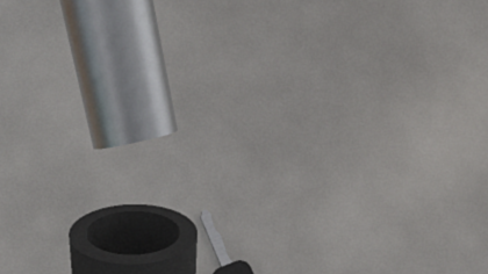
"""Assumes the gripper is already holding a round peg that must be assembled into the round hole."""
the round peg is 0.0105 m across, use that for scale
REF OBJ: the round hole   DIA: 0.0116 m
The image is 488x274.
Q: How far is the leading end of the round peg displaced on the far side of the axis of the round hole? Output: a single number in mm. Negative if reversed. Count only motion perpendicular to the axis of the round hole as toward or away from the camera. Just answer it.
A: +5.0

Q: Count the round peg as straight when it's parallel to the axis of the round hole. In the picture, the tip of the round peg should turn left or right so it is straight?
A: left

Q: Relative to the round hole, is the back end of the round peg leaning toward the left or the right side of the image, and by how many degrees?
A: Toward the left side, 11.1 degrees

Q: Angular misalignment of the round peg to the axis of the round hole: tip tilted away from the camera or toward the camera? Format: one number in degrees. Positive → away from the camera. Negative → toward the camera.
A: -16.1

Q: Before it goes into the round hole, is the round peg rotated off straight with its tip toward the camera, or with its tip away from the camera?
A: It's rotated with its tip toward the camera.

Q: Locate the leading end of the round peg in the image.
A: [135, 139]

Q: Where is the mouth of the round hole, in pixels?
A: [133, 231]

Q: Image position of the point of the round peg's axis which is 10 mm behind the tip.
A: [117, 53]

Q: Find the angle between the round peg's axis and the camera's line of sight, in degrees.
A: 86.0°

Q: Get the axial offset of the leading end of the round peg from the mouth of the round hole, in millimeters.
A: 10.0 mm

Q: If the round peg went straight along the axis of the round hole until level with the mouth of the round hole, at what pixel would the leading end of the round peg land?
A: [136, 213]
